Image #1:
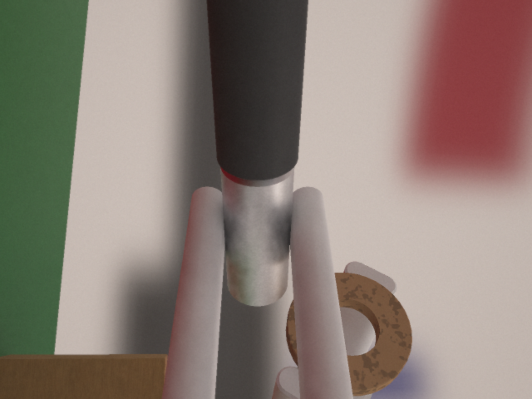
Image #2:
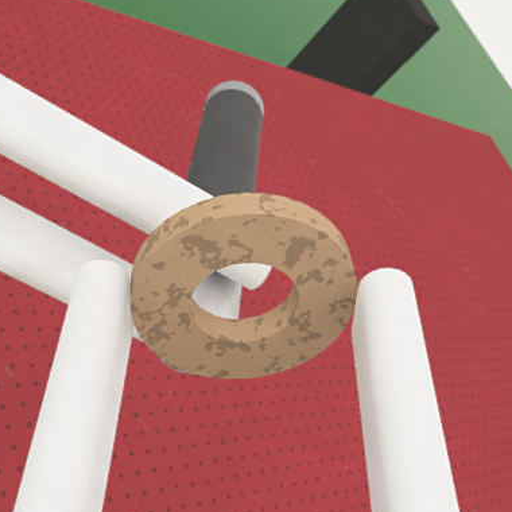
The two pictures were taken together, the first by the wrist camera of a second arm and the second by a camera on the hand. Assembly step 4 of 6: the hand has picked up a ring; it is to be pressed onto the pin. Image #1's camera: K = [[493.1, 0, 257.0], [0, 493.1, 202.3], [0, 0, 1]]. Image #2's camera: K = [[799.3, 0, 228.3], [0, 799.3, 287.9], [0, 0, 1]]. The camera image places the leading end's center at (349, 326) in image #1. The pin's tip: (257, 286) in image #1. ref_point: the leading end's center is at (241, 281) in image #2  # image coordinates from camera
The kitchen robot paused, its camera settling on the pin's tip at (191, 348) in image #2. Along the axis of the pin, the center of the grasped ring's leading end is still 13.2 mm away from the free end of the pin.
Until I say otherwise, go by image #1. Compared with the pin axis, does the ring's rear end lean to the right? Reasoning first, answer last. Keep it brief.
Leading end at (349, 326)
10 mm back along its center line: (344, 338)
If it were straight, that would be at (345, 344)
The difference has a component of 1.6 px to the left
At about 3.04 px/mm, that's 1.6 / 3.04 = 0.5 mm
Its rear end leans asin(0.5 / 10) = 3° that way, so its leading end points to the right
So: No

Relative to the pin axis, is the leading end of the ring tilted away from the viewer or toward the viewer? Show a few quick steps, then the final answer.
Leading end at (349, 326)
10 mm back along its center line: (344, 338)
If it were straight, that would be at (345, 344)
The difference has a component of 4.9 px away from the viewer
At about 2.54 px/mm, that's 4.9 / 2.54 = 1.9 mm
Its rear end leans asin(1.9 / 10) = 11° that way, so its leading end points toward the viewer
So: Toward
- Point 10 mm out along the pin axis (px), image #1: (257, 306)
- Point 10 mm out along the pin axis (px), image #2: (186, 379)
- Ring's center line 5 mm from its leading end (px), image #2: (244, 300)
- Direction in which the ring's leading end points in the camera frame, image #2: [-0.08, -0.68, 0.73]
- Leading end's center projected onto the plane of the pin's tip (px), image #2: (245, 242)
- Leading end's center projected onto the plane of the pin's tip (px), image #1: (354, 299)

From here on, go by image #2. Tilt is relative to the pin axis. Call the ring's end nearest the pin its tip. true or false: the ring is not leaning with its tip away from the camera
true

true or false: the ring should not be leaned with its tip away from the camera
false
